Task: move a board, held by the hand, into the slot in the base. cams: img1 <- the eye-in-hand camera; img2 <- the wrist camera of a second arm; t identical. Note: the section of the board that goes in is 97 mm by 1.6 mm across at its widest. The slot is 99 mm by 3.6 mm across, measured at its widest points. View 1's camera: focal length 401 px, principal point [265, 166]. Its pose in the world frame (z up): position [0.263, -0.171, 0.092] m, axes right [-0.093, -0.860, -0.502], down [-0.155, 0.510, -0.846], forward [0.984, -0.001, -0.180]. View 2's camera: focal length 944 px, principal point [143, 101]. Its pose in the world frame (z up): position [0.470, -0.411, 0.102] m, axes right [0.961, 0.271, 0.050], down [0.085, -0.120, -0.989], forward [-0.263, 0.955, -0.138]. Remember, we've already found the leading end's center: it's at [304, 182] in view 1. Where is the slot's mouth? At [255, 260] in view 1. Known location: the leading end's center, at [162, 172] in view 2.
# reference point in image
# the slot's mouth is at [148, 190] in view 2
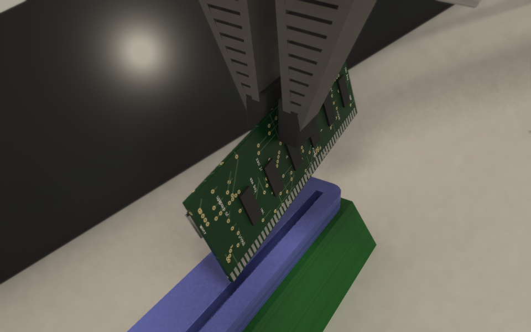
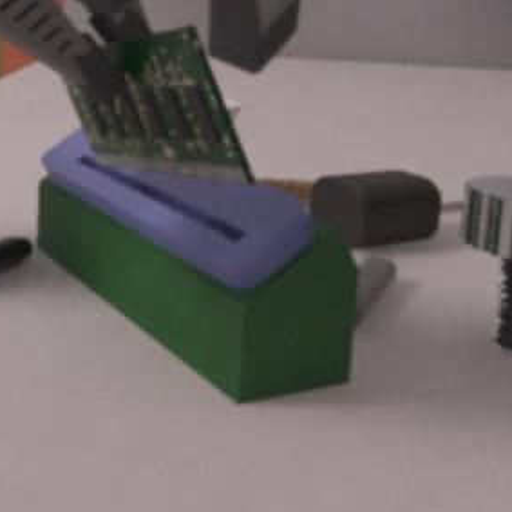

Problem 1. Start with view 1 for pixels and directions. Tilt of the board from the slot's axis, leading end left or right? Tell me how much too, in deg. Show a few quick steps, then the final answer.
Leading end at [304, 182]
30 mm back along its center line: [282, 118]
If it were straight, that would be at [304, 112]
The difference has a component of 22.5 px left
At about 2.89 px/mm, that's 22.5 / 2.89 = 7.8 mm
Its back end leans asin(7.8 / 30) = 15° that way, so its leading end points right
Answer: Right, 15 degrees

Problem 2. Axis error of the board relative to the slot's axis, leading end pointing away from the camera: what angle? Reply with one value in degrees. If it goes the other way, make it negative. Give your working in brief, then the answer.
If it were straight, the board would be seen about 54° from end-on
It's seen about 52° from end-on
Its back end leans 54 - 52 = 2° towards the camera, so its leading end points away from the camera
Answer: 2

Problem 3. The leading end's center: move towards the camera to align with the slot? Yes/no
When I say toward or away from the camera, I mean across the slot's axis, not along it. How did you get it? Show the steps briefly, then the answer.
View 1: leading end at [304, 182], slot at [255, 260]
View 2: leading end at [162, 172], slot at [148, 190]
Let g be the gap along the axis, d the offset away from view 1's camera, and s the offset to the right in view 1
s ≈ 19.9 mm
In view 1 it looks 27.1 mm out along the axis: 0.69 g + 0.72 d - 0.07 s = 27.1
In view 2 it looks 2.3 mm out along the axis: 0.89 g - 0.28 d - 0.35 s = 2.3
Solving: g = 17.6 mm, d = 22.7 mm
Answer: Yes

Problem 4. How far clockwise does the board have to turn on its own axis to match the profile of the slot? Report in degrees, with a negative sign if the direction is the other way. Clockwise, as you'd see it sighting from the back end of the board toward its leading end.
-1
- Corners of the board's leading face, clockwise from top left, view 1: [351, 116], [355, 116], [238, 276], [234, 275]
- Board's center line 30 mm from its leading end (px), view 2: [118, 63]
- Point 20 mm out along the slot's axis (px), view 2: [117, 135]
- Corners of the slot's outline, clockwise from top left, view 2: [77, 160], [85, 154], [245, 231], [235, 240]
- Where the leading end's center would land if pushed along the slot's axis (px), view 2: [191, 224]
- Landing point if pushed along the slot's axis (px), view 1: [304, 217]
